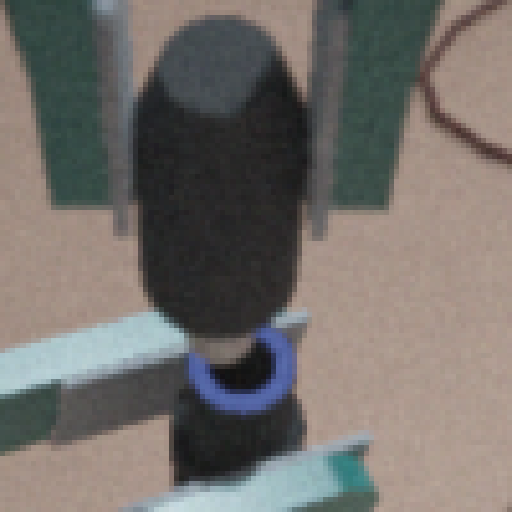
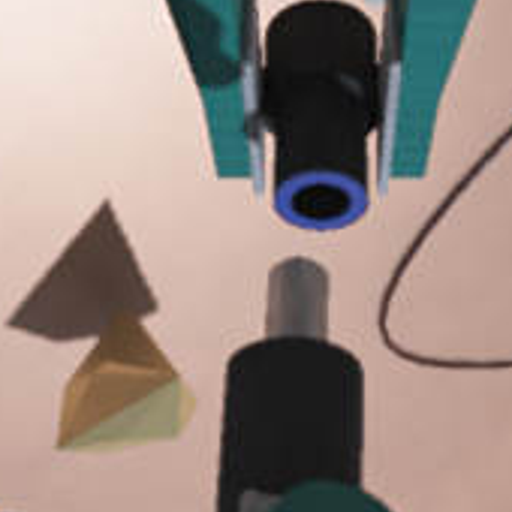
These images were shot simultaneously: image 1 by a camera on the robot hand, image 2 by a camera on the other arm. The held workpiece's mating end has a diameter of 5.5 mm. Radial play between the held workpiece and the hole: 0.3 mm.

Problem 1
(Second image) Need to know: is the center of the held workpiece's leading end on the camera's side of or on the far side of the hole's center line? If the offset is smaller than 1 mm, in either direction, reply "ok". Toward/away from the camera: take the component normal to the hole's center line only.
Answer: camera's side

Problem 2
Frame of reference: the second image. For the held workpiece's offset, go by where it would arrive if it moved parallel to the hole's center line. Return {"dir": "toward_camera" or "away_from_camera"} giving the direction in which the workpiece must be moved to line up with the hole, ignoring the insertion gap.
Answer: {"dir": "away_from_camera"}
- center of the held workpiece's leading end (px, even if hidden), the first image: [218, 336]
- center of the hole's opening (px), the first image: [241, 364]
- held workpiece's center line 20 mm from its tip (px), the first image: [220, 208]
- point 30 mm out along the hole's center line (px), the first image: [253, 168]
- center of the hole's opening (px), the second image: [320, 202]
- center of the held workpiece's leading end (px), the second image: [299, 269]
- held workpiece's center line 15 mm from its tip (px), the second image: [293, 414]
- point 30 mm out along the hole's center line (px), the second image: [320, 482]
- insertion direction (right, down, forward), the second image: [0.00, -0.93, 0.37]
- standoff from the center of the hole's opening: 10.4 mm
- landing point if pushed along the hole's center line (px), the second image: [300, 181]
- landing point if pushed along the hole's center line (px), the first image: [216, 395]
